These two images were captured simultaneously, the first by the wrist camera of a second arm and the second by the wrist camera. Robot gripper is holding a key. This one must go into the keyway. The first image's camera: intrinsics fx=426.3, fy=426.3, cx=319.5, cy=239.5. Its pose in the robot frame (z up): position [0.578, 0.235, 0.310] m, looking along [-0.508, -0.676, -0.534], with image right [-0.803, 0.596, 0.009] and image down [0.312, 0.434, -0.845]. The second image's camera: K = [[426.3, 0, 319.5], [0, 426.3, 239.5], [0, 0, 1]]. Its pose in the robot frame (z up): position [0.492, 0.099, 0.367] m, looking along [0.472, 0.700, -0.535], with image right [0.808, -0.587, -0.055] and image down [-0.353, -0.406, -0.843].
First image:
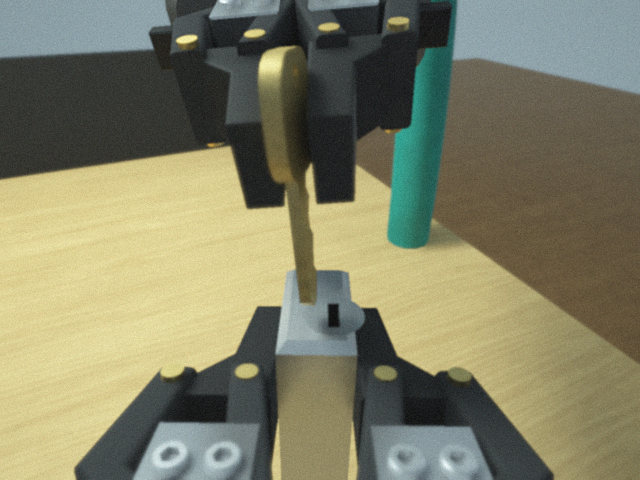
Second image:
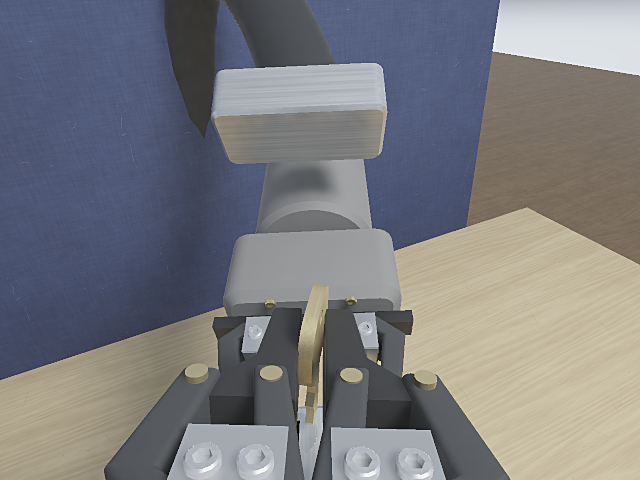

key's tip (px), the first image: (310, 302)
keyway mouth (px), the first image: (333, 315)
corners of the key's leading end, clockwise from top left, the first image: (306, 298), (316, 299), (314, 305), (303, 305)
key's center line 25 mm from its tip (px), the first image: (299, 202)
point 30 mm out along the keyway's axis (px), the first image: (338, 199)
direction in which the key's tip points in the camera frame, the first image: [0.08, 0.89, 0.46]
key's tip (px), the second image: (310, 421)
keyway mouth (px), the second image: (294, 433)
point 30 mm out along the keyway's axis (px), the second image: (284, 377)
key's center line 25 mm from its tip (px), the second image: (312, 374)
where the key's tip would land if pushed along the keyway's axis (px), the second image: (311, 429)
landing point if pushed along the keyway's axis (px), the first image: (310, 318)
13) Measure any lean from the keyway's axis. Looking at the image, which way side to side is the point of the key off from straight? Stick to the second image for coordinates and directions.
Left
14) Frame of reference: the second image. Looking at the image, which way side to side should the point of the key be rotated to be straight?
Right
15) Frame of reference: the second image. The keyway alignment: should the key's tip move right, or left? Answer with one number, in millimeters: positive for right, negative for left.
-5.7
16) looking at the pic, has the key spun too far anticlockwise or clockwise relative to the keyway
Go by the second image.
clockwise
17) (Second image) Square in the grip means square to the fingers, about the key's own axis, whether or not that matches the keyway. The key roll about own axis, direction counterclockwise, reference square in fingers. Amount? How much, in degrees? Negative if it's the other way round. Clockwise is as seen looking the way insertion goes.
-10
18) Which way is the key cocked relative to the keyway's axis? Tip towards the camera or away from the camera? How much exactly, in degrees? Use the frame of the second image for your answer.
2 degrees away
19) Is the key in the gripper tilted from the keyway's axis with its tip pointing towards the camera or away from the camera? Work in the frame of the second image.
away
